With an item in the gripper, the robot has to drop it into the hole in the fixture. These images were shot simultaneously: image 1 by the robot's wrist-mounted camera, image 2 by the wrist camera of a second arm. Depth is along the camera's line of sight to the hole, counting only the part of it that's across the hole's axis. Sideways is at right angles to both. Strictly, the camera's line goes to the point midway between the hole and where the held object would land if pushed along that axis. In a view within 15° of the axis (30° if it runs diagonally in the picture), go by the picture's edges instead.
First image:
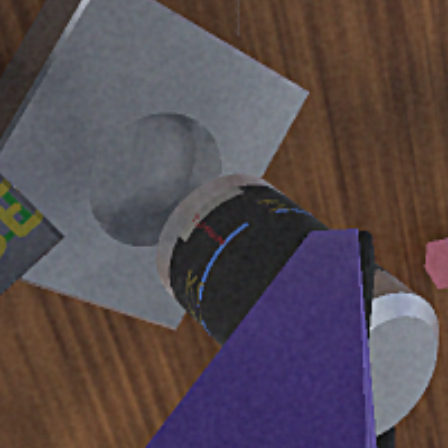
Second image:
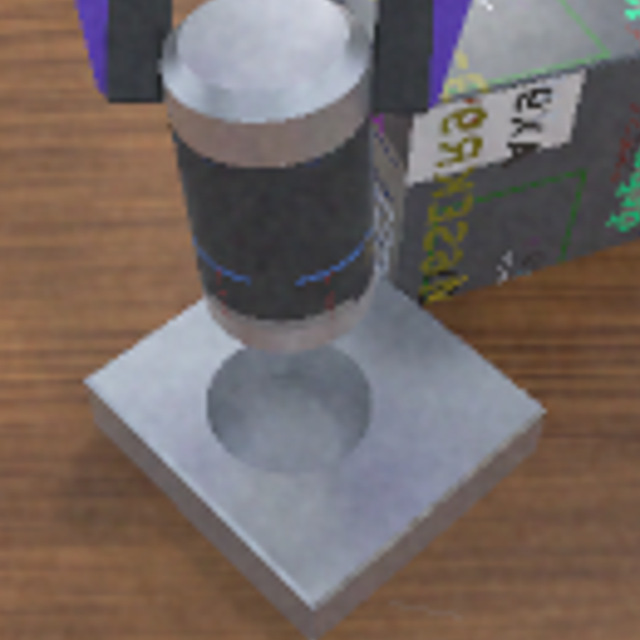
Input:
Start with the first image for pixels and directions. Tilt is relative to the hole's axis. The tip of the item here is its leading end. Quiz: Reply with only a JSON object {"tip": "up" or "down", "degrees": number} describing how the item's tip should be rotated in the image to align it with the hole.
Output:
{"tip": "down", "degrees": 2}
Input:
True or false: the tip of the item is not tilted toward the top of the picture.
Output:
False
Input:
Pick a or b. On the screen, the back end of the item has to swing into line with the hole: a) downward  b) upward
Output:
b
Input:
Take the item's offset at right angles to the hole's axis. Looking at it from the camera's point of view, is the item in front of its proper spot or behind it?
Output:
front
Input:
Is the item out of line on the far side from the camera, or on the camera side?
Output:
On the camera side, 0.6 mm.
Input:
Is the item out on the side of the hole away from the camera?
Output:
No
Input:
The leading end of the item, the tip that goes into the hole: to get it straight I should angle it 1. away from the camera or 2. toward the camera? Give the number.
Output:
1
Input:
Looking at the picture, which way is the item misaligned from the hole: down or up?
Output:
Down
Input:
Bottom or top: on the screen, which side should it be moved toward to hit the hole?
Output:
top
